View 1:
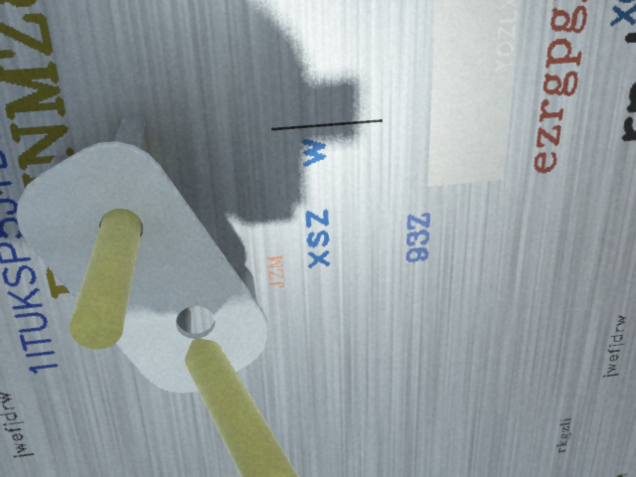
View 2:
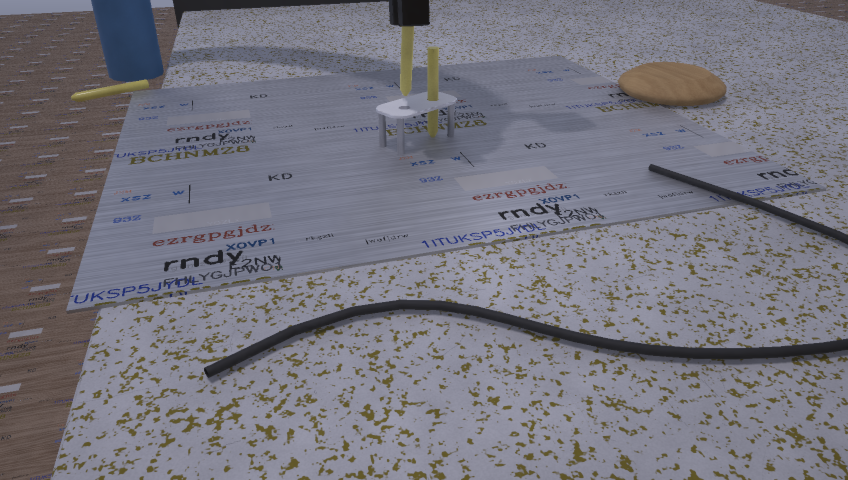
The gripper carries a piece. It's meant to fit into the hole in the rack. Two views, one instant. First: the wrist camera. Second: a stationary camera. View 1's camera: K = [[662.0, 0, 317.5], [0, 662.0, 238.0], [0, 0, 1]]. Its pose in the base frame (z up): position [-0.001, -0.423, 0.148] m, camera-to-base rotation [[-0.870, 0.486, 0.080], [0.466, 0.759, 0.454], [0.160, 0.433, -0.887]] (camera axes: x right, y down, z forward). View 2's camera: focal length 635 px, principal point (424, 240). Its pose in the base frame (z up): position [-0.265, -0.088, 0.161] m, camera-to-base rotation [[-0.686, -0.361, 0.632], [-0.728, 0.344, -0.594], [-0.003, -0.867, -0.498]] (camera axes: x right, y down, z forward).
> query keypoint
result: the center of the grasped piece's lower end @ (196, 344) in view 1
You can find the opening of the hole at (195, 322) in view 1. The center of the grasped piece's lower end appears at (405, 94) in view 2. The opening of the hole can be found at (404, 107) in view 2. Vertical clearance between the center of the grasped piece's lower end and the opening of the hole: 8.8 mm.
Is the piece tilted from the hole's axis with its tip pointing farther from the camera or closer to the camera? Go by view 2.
farther
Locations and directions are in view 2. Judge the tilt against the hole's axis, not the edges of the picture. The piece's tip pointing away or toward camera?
away
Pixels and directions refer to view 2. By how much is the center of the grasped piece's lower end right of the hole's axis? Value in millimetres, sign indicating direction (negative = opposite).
0.6
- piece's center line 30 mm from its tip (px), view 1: (251, 443)
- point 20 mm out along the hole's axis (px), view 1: (195, 381)
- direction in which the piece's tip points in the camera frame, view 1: [-0.44, -0.41, 0.80]
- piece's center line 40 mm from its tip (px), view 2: (407, 38)
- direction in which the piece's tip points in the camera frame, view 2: [-0.06, 0.69, 0.73]
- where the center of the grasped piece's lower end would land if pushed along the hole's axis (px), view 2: (405, 107)
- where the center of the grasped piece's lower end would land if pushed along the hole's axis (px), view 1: (197, 320)
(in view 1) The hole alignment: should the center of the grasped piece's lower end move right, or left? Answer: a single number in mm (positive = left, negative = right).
0.3
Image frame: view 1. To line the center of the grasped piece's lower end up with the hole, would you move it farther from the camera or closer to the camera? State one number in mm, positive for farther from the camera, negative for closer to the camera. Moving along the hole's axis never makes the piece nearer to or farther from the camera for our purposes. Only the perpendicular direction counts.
0.5
